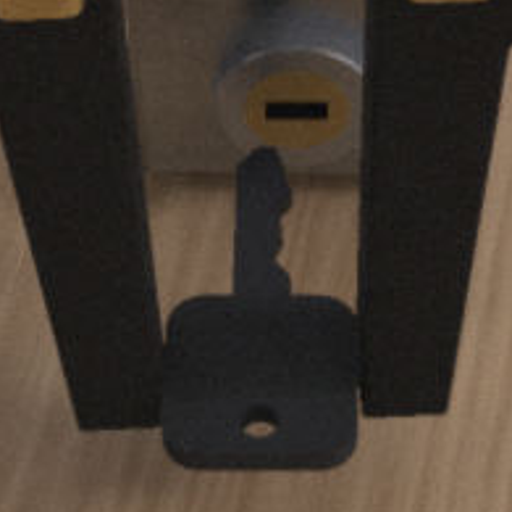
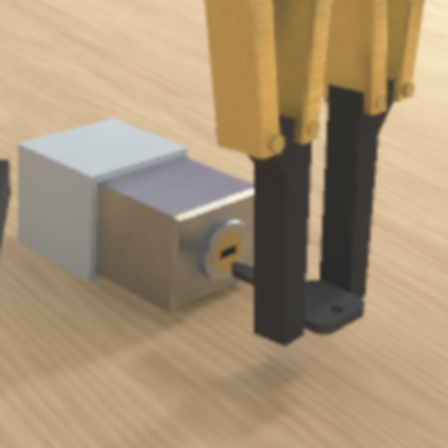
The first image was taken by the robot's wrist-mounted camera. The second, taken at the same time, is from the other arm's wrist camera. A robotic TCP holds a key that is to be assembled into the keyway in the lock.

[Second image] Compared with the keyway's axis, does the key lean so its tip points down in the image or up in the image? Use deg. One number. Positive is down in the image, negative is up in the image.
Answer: 0
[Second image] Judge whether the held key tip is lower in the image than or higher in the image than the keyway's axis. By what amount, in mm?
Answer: Lower, 3.3 mm
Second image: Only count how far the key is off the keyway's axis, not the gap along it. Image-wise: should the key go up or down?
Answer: Up
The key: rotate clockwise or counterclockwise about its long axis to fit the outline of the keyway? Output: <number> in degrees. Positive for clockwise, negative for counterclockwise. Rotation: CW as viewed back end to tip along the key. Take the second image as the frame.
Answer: 1
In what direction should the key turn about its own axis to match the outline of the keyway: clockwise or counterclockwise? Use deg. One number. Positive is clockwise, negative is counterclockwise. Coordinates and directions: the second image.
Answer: 1
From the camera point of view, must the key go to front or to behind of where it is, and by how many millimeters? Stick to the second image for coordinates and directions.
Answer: To behind, 2.0 mm
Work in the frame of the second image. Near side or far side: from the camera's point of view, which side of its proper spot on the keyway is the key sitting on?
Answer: Near side
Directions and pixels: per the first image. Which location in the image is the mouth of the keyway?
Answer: (296, 110)
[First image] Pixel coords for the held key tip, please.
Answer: (266, 153)
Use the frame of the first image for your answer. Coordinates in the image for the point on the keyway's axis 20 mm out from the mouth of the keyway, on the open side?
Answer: (295, 241)
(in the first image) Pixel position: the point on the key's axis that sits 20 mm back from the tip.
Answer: (263, 287)
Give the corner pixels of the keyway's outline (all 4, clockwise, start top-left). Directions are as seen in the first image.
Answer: (265, 100), (328, 101), (327, 120), (265, 119)
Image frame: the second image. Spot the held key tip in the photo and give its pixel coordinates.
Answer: (233, 266)
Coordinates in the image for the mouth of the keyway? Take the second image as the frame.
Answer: (228, 251)
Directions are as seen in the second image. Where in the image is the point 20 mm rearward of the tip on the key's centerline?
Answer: (284, 290)
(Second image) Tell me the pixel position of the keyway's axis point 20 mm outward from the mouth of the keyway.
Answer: (278, 275)
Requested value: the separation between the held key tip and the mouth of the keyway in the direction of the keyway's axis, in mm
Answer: 5.2 mm
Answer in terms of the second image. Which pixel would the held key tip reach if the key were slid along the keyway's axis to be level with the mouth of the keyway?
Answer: (220, 260)
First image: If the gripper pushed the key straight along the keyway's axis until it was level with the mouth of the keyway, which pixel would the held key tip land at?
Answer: (267, 120)
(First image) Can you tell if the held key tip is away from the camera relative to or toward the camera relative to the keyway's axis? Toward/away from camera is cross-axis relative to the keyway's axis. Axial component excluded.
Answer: Away
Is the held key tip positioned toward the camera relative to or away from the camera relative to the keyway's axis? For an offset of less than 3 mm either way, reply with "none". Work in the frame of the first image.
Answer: none
